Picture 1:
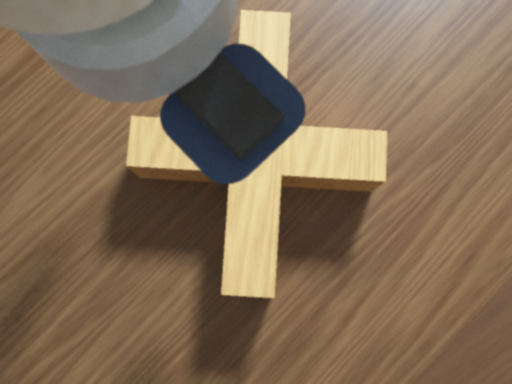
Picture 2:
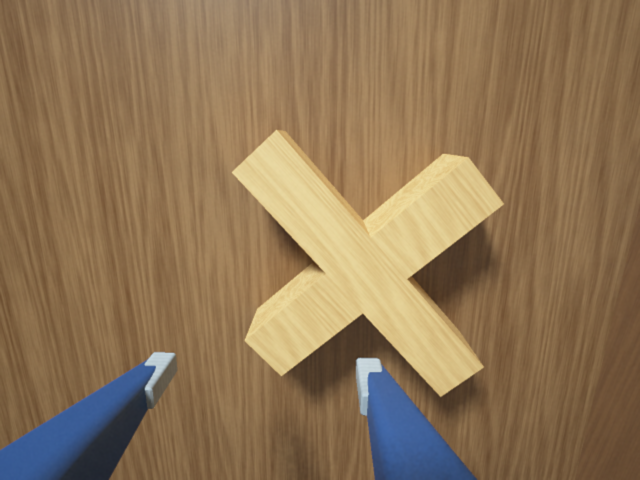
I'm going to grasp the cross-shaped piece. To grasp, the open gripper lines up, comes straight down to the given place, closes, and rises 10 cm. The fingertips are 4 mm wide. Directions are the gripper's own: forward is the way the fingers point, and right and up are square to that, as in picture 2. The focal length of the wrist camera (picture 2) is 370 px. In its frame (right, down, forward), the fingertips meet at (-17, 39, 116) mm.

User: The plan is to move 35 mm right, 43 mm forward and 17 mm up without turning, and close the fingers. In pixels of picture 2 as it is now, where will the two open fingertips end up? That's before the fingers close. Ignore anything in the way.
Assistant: (298, 266) and (434, 270)

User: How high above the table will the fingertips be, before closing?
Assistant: 23 mm

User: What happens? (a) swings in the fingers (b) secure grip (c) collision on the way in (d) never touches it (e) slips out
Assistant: b
